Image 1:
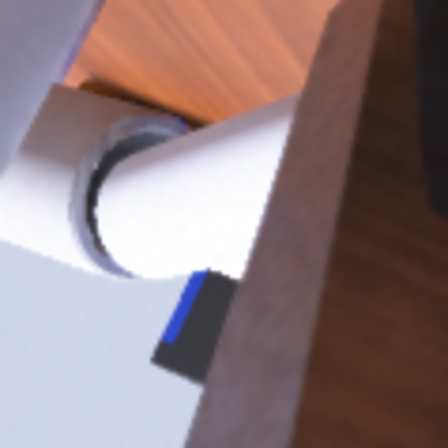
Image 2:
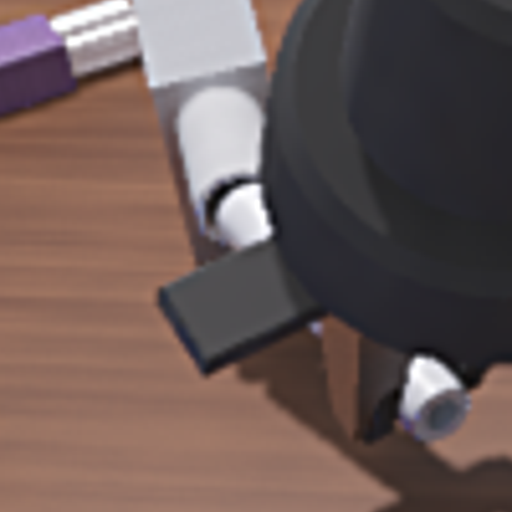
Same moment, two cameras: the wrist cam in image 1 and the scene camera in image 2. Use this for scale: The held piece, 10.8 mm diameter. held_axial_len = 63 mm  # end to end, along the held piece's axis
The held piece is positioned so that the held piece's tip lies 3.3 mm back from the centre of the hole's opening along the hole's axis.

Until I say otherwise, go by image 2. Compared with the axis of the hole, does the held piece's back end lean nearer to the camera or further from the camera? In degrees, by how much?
further, 12.3 degrees
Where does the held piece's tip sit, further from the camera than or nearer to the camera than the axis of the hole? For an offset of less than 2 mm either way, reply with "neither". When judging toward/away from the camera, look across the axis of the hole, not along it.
neither
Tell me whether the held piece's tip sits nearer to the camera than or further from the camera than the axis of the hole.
nearer
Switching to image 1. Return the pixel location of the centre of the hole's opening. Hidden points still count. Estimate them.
(145, 197)
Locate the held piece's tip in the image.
(158, 213)
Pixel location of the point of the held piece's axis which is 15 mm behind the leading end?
(238, 188)
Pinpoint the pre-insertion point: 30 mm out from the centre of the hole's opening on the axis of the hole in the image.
(390, 276)
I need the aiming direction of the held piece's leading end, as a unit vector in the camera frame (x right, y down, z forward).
[-0.60, 0.21, 0.77]
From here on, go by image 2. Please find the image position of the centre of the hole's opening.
(241, 209)
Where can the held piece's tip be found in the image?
(246, 212)
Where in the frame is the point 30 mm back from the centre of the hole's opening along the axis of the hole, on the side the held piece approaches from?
(262, 296)
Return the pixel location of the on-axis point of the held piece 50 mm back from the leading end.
(400, 372)
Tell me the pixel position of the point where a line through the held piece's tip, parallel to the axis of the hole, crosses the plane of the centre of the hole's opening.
(243, 203)
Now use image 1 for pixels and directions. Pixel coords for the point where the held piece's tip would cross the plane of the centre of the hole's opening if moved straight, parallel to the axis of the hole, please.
(133, 205)
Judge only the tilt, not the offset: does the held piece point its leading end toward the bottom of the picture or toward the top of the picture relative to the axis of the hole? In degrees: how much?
down, 14.5 degrees
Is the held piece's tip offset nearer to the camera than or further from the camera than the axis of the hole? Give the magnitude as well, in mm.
nearer, 0.8 mm
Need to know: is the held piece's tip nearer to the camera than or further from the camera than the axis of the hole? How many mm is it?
nearer, 0.8 mm
